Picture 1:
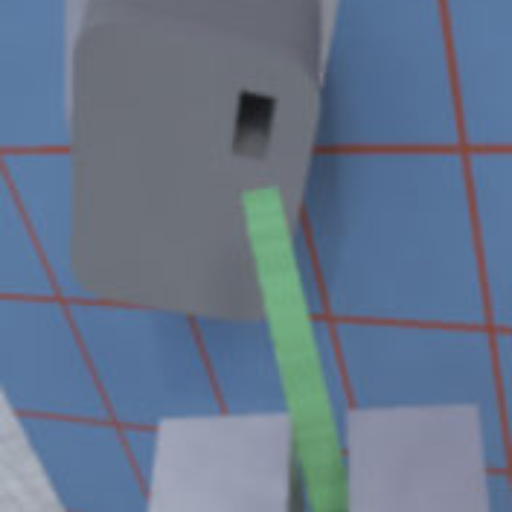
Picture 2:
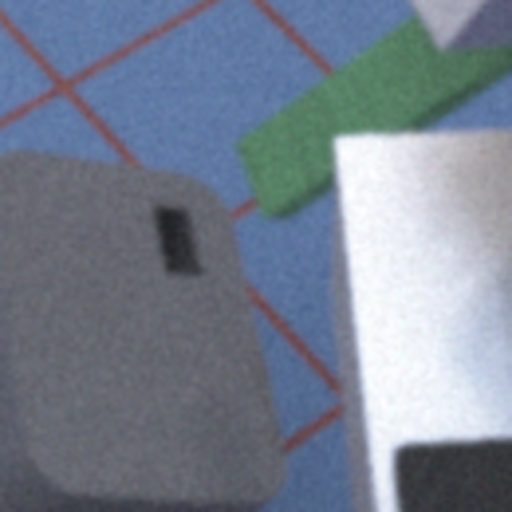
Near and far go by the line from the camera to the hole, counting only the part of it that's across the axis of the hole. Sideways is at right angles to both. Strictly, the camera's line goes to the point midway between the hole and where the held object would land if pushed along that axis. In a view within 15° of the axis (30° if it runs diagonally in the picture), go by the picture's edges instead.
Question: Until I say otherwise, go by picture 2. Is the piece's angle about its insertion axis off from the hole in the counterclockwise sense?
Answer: Yes.
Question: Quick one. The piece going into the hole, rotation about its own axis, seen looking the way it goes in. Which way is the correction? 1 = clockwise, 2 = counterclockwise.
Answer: 1
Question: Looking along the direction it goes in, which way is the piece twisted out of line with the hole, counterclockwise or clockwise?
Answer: It's twisted 16° counterclockwise out of line.
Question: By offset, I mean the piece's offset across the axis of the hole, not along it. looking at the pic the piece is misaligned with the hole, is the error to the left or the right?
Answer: to the right
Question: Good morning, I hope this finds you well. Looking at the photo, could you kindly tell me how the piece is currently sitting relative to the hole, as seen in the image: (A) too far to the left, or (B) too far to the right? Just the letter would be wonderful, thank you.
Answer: B
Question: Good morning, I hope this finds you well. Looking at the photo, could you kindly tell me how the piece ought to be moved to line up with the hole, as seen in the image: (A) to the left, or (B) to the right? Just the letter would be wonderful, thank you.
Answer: A
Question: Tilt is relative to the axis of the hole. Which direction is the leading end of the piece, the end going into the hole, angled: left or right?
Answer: left
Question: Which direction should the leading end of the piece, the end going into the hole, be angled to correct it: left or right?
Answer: right
